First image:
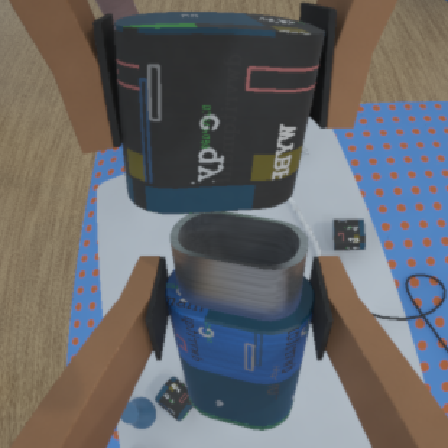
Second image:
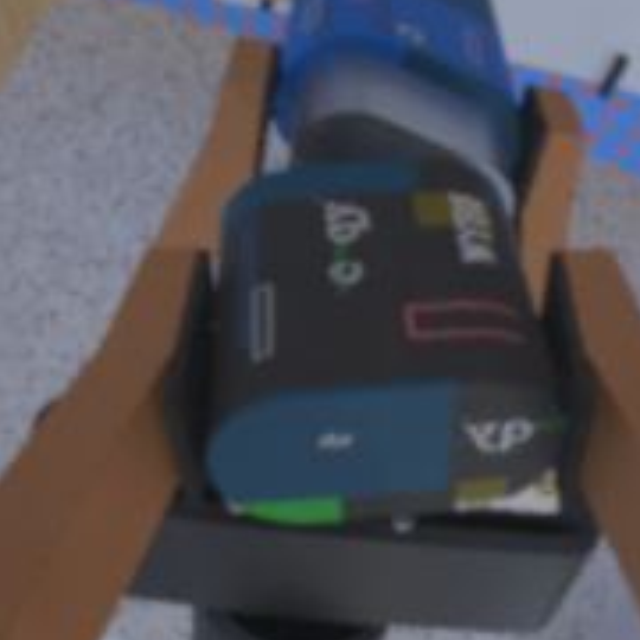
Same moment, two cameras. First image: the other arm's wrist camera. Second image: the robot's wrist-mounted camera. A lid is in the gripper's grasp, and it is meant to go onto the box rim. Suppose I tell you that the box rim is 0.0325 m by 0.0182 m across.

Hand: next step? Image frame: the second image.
Tilt the lid's rear end 5° to the left and 3° nearer to the camera, pivoting on its leading end. Turn it 29° clockwise, as seen from its rear end. Move the lid 5.0 mm to the right and 3.2 mm further from the camera. Then guide it straight on.
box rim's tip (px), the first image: (237, 236)
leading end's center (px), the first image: (211, 182)
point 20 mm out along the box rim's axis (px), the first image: (236, 158)
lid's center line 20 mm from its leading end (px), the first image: (216, 94)
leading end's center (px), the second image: (363, 230)
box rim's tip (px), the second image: (401, 190)
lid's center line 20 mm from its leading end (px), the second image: (376, 348)
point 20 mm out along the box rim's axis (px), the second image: (404, 284)
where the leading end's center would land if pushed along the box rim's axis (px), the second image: (364, 171)
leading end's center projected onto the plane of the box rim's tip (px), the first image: (214, 231)
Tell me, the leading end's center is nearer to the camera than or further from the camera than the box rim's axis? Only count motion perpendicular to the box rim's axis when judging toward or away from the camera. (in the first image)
further
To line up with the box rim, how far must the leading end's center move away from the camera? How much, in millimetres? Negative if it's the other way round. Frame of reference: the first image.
-2.4
